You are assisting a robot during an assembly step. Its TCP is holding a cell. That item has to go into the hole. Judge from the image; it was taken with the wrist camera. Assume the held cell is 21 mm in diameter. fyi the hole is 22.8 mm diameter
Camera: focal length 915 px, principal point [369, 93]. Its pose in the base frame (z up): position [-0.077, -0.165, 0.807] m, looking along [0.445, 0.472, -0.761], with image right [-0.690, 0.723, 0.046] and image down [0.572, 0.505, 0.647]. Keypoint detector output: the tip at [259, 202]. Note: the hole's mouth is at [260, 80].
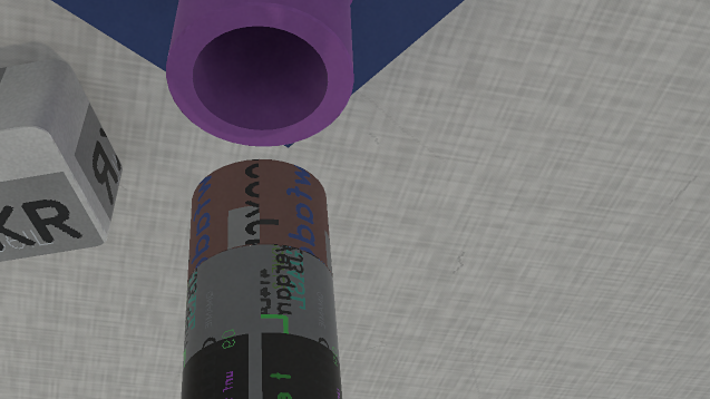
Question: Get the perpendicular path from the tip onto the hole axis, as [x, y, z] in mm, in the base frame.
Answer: [-5.2, -5.3, 0.0]

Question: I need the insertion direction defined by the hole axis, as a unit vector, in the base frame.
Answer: [0.00, 0.00, -1.00]

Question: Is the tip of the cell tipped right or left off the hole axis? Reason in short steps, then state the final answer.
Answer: Tip at [259, 202]
30 mm back along its center line: [262, 377]
If it were straight, that would be at [249, 369]
The difference has a component of 13.3 px right
At about 7.58 px/mm, that's 13.3 / 7.58 = 1.8 mm
Its rear end leans asin(1.8 / 30) = 3° that way, so its tip points left
Answer: left

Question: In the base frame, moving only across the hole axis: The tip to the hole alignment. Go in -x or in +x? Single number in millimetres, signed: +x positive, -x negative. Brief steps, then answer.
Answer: Move right ≈ -1.2 mm, along [-0.59, 0.80, 0.00]
Move away from the camera ≈ -7.3 mm, along [0.80, 0.59, 0.00]
x: -1.2 × -0.59 + -7.3 × 0.8 = -5.1 mm
Answer: -5.1

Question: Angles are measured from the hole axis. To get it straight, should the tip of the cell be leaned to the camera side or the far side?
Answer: Lean it 3° to the far side.

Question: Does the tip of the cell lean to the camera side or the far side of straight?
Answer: It leans to the camera side, by 3°.

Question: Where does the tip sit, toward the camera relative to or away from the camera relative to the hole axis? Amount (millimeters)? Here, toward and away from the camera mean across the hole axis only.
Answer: away, 7.3 mm

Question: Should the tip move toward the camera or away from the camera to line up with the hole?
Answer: toward

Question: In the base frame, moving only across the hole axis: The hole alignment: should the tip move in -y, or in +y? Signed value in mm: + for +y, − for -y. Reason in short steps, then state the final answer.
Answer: Move right ≈ -1.2 mm, along [-0.59, 0.80, 0.00]
Move away from the camera ≈ -7.3 mm, along [0.80, 0.59, 0.00]
y: -1.2 × 0.8 + -7.3 × 0.59 = -5.3 mm
Answer: -5.3
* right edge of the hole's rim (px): [327, 85]
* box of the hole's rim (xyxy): [192, 26, 327, 129]
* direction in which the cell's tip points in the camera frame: [-0.10, -0.69, 0.71]
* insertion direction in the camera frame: [-0.05, -0.65, 0.76]
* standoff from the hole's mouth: 21.1 mm
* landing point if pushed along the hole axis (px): [265, 113]
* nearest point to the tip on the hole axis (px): [254, 168]
